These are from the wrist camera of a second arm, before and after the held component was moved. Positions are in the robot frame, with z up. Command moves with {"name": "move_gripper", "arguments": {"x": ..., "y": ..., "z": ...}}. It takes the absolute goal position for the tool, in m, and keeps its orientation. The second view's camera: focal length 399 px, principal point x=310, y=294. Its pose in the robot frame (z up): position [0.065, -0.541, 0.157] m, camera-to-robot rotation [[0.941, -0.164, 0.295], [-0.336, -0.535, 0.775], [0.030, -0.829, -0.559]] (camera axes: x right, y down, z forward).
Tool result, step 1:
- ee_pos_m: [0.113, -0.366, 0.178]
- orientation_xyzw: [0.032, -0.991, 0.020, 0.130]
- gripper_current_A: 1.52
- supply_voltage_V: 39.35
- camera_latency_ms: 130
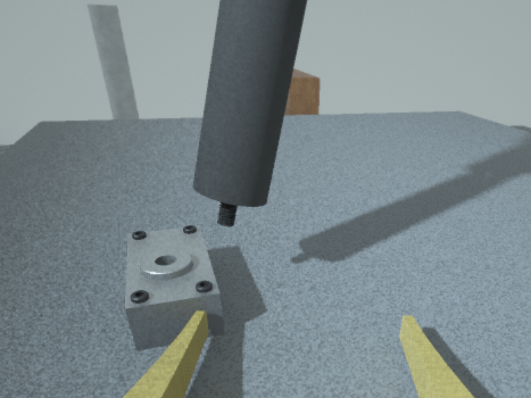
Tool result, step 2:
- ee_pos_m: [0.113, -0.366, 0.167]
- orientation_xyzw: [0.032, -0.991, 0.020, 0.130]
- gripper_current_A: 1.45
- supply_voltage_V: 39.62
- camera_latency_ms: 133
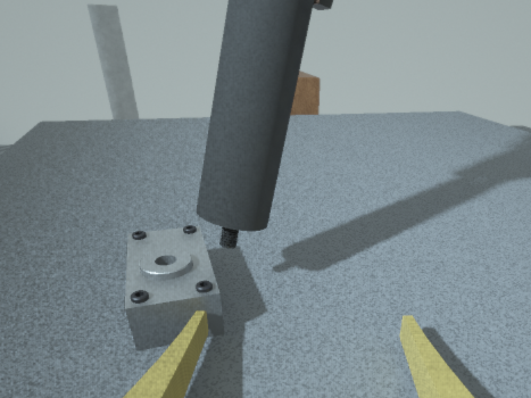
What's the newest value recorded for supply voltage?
39.62 V
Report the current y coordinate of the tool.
-0.366
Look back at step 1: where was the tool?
[0.113, -0.366, 0.178]
